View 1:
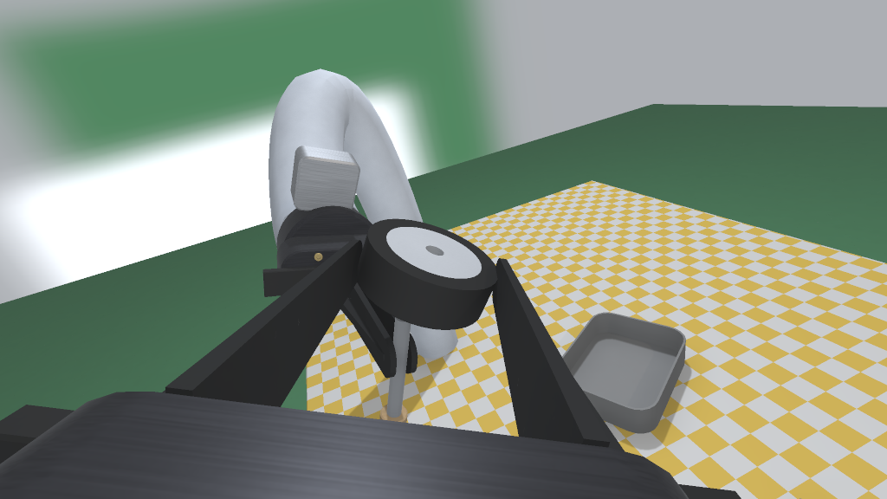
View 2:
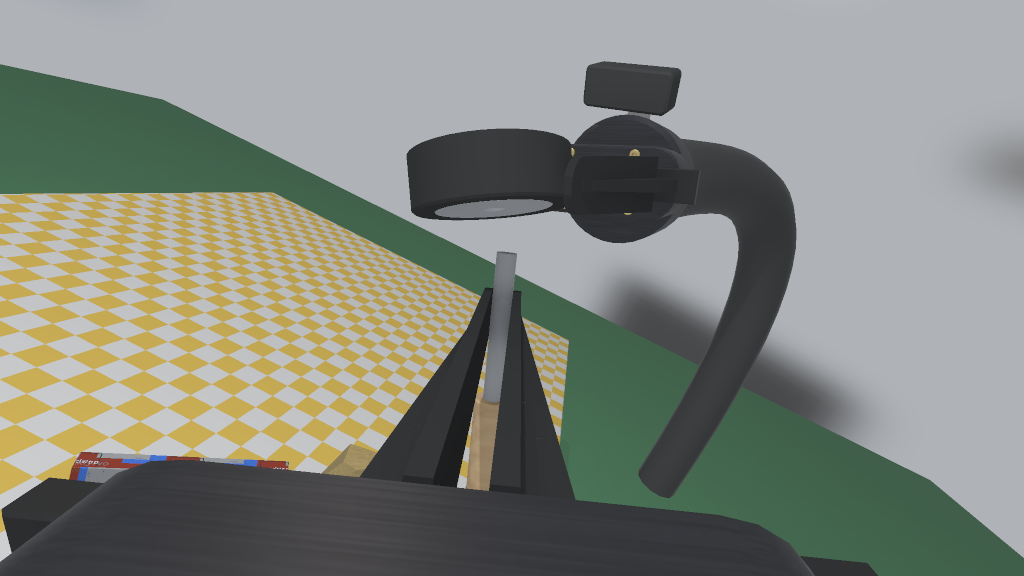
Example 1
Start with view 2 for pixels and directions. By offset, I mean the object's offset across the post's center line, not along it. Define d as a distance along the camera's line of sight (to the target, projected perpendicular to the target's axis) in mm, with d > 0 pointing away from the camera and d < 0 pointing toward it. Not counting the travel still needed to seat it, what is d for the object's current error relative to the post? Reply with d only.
1.4
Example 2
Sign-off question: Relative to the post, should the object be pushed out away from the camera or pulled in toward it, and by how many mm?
In toward the camera, 1.4 mm
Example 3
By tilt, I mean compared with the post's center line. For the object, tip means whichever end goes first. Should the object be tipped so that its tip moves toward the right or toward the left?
Its tip should move toward the left.
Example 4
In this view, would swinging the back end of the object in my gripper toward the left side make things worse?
Yes
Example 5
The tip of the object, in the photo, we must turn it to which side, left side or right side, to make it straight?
left
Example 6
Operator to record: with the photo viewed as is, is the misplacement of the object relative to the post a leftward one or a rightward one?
Leftward
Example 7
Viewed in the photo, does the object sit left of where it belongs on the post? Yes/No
Yes
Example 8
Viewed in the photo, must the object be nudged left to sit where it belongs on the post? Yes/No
No
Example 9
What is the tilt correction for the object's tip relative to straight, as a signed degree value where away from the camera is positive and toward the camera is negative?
+8°
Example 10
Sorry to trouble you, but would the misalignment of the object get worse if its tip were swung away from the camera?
No
